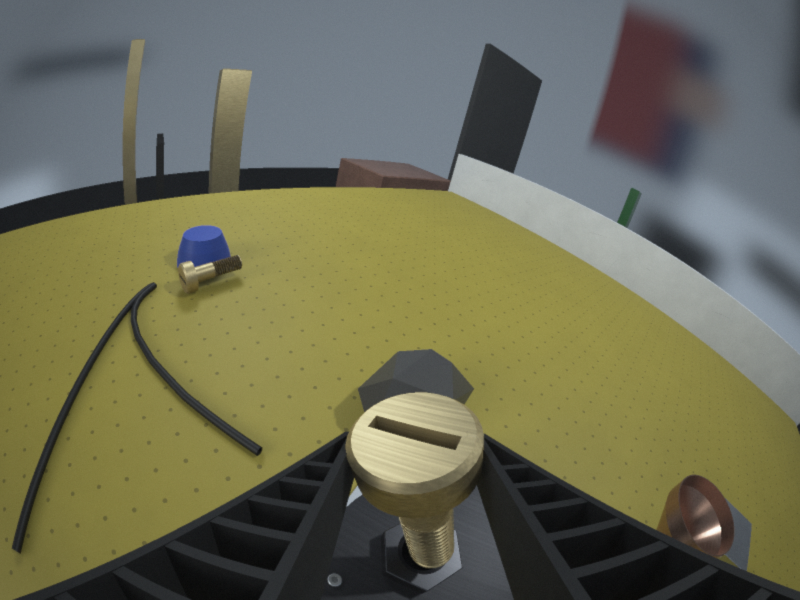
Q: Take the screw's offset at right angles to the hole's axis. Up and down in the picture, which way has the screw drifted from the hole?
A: Down

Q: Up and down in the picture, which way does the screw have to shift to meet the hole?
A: Up

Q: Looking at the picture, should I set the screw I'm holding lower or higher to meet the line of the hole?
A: higher

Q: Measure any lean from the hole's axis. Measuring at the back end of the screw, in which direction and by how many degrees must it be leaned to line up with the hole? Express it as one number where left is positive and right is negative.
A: -20°

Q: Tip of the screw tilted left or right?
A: Right

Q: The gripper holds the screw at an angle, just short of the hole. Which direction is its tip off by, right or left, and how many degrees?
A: Right, 20 degrees

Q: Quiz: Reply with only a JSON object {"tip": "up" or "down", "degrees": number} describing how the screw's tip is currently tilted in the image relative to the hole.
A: {"tip": "down", "degrees": 8}

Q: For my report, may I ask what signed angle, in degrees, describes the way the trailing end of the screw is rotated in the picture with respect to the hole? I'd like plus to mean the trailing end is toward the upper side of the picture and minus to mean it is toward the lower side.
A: +8°

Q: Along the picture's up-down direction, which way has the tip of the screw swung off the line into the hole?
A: Downward
